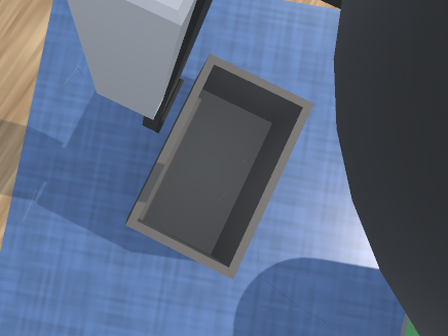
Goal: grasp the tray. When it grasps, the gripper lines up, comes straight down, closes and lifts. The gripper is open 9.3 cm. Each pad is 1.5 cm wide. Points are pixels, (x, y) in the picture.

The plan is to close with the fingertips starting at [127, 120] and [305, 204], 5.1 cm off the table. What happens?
It's held firmly, and lifts cleanly.
